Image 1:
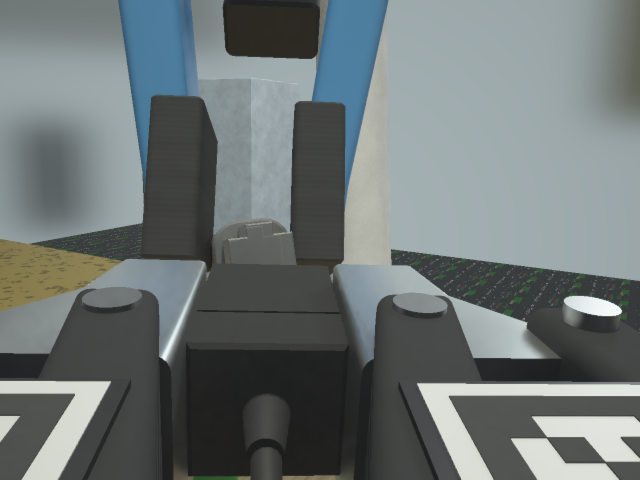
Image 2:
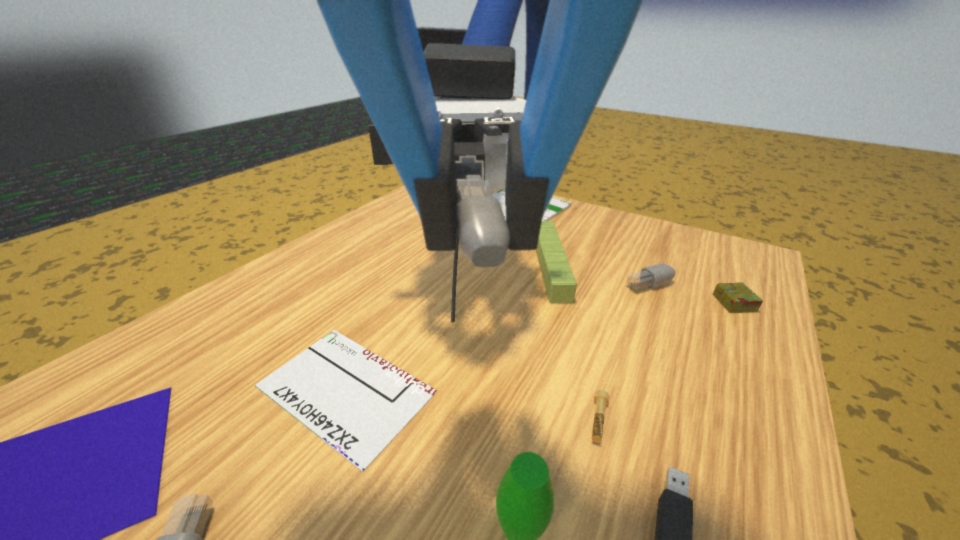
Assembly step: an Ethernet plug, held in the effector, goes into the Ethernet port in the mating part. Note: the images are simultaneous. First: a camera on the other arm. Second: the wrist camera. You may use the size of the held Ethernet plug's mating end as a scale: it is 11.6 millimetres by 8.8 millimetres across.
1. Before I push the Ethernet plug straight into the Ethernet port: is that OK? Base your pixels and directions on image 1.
Not yet. Swing the Ethernet plug's tail end 8 deg to the right and 17 deg nearer to the camera, pivoting on its leading end. Twist it 7 deg anticlockwise, as seen from its tail end. Move the Ethernet plug 1.5 mm to the right and 0.7 mm further from the camera. Then push it straight in.

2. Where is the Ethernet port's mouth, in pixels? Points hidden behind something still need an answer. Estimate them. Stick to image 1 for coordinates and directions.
(269, 314)

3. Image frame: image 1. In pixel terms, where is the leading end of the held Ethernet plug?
(262, 253)

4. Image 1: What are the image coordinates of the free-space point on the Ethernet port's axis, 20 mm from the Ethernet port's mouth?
(270, 267)

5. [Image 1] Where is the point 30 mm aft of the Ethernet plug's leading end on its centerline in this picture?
(246, 253)

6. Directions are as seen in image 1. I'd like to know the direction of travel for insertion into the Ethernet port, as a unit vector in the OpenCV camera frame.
[0.07, 0.27, -0.96]

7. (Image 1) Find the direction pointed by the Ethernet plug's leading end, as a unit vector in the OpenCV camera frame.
[0.22, -0.02, -0.97]

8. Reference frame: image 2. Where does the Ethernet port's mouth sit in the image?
(468, 170)

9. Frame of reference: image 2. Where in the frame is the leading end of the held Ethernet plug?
(471, 187)

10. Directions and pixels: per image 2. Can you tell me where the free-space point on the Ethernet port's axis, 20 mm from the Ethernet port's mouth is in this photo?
(467, 185)

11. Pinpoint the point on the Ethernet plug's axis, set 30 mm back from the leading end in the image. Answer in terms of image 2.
(485, 240)

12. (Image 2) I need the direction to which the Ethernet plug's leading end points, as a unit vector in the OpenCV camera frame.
[-0.16, -0.72, 0.67]

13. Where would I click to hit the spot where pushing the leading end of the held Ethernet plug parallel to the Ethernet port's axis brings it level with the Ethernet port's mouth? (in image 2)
(471, 169)

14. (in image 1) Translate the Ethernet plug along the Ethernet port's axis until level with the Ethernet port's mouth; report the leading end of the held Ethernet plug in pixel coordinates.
(258, 308)
